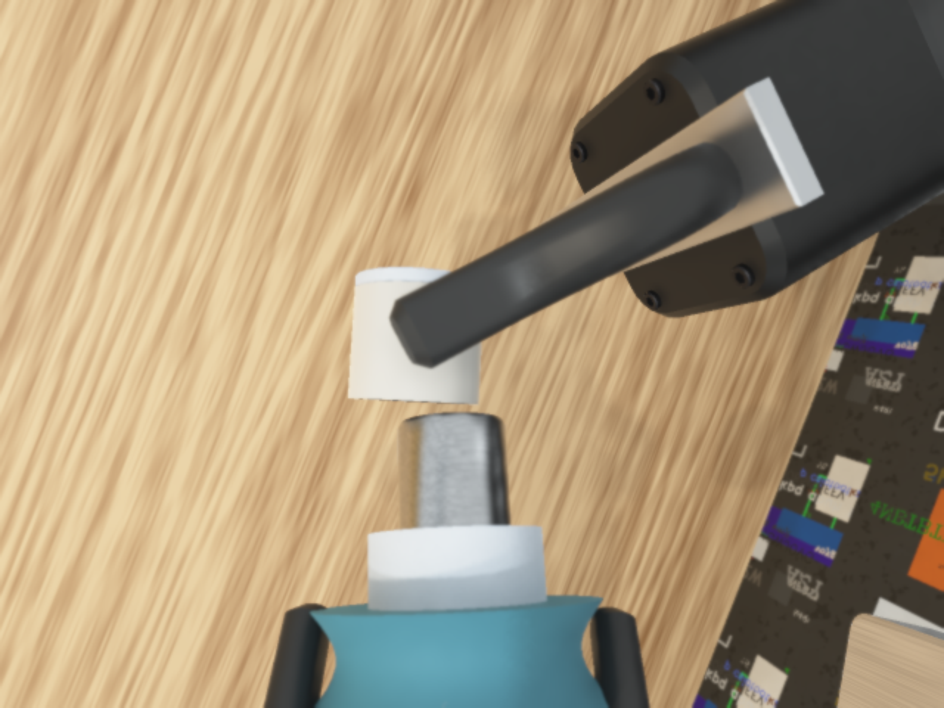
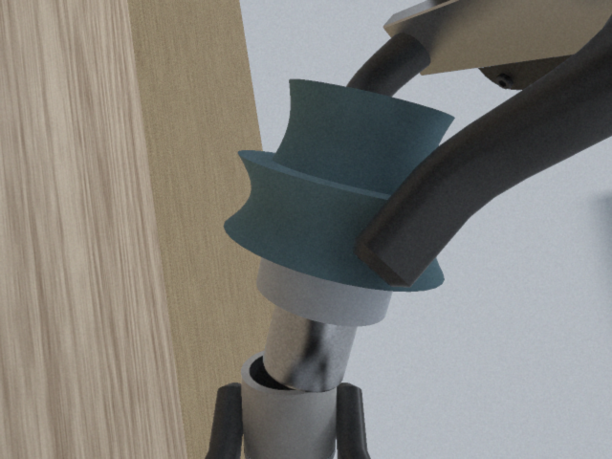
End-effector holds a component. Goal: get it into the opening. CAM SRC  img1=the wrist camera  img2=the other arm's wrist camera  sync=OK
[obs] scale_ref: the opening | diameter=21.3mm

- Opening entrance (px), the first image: (413, 401)
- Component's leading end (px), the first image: (451, 422)
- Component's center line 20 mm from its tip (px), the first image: (455, 529)
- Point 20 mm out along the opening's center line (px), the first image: (407, 505)
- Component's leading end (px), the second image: (302, 368)
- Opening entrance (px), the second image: (288, 368)
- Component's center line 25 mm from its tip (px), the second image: (325, 276)
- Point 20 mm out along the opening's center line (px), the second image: (287, 297)
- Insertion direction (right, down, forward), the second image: [0.00, 0.98, 0.21]
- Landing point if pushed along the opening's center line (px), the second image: (302, 382)
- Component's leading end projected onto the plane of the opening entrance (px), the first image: (452, 403)

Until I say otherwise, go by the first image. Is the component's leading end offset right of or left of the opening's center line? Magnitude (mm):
Right, 7.5 mm

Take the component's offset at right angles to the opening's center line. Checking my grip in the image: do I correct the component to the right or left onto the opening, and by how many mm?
Left, 7.5 mm

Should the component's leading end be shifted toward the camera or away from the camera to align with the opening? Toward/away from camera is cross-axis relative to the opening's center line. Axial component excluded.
Away

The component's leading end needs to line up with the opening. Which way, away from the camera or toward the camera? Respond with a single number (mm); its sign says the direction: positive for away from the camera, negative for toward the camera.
2.0

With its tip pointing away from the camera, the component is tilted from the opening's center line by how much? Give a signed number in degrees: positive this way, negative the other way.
13

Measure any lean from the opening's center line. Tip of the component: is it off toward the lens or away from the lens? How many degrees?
Away from the lens, 13°

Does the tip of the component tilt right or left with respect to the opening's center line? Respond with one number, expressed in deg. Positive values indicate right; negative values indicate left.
-4

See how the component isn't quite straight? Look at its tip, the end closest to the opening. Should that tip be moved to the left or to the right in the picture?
Right

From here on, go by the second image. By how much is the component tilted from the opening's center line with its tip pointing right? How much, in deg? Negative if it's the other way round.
-13

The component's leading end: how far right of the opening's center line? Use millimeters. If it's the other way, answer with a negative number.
3.5

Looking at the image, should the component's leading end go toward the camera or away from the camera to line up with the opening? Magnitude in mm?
Away, 7.0 mm

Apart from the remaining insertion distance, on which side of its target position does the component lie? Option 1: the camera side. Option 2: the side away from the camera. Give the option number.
1
